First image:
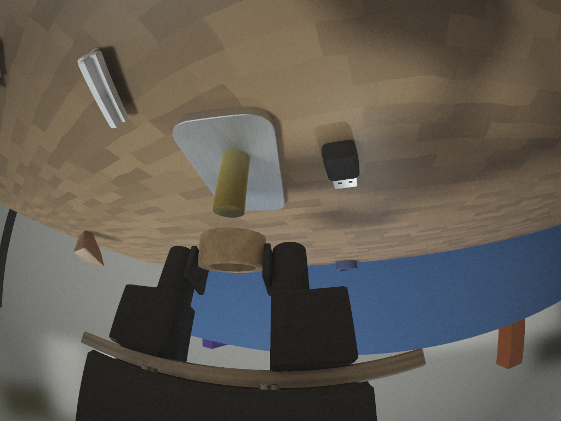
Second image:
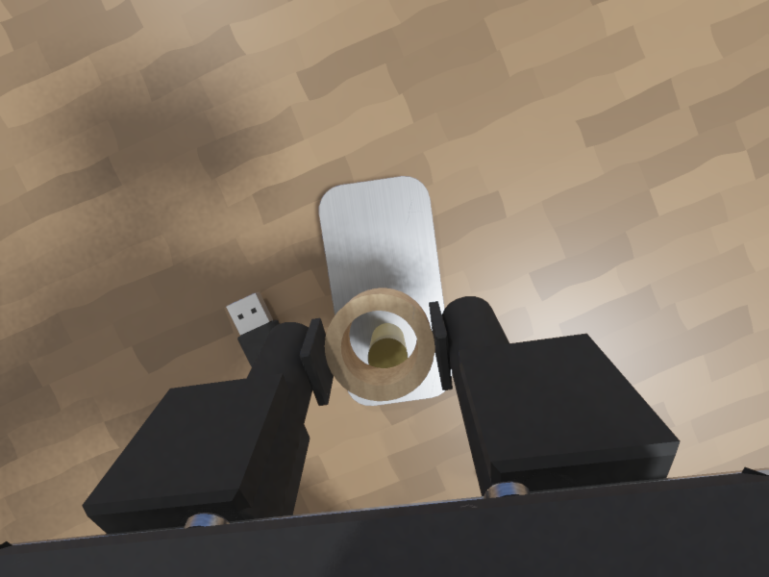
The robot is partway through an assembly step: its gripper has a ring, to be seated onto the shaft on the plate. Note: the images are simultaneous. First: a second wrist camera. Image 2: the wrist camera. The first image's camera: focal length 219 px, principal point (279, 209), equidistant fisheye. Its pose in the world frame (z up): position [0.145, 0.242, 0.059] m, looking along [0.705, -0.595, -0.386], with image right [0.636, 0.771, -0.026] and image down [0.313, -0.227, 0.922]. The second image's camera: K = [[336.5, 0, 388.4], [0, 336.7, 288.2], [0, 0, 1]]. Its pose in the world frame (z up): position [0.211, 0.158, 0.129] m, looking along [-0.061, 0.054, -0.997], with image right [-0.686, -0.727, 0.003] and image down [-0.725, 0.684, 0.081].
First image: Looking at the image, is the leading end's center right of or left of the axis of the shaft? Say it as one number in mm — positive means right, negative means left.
2.8
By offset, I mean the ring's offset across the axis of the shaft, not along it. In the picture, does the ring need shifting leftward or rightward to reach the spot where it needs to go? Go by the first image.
It needs shifting leftward.
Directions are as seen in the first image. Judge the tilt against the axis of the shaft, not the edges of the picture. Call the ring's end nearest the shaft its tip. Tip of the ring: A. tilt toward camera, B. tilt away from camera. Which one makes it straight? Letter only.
A
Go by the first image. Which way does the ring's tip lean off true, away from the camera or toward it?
Away
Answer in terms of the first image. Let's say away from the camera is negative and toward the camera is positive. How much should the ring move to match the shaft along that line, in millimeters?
+8.3 mm
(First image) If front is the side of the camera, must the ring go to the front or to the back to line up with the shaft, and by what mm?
To the front, 8.3 mm.
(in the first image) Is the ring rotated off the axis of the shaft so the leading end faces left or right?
Left
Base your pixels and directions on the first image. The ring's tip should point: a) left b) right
b
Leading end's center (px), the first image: (232, 238)
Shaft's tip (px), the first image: (228, 211)
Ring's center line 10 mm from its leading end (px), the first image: (232, 263)
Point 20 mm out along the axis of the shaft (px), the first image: (223, 264)
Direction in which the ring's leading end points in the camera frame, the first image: [-0.04, -0.91, 0.42]
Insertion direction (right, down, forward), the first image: [0.03, -0.92, 0.39]
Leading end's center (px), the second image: (382, 335)
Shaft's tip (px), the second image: (387, 358)
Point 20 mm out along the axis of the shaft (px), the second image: (387, 381)
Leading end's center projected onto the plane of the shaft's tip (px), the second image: (383, 329)
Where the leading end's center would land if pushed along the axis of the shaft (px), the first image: (234, 219)
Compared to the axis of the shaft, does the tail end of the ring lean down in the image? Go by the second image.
Yes
